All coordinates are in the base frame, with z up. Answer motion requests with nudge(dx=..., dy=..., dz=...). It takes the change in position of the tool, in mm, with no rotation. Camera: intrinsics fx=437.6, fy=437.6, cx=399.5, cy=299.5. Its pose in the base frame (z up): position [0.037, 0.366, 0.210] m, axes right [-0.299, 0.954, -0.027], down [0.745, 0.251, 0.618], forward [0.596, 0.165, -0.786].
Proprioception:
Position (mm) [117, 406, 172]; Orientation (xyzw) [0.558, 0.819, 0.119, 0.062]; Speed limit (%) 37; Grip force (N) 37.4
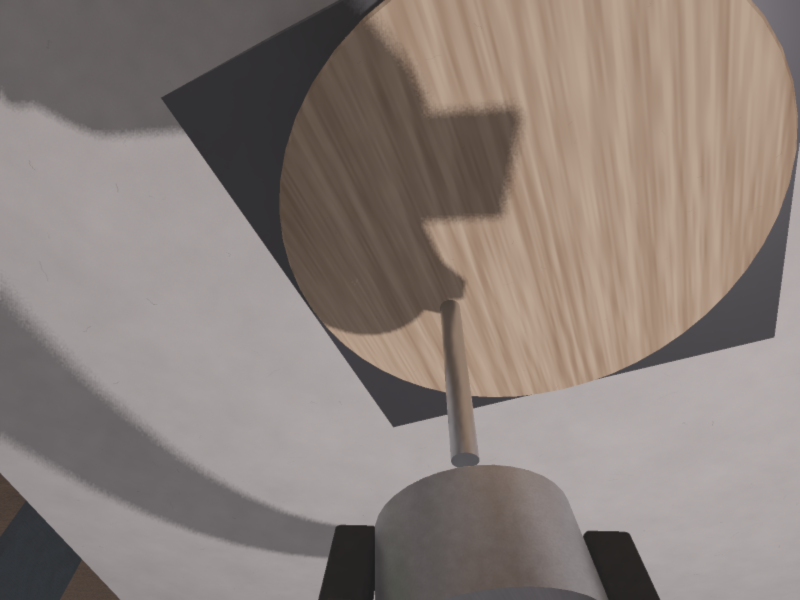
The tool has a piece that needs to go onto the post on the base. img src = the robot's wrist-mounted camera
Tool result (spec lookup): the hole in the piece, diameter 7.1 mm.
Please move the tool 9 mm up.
nudge(dx=0, dy=0, dz=9)
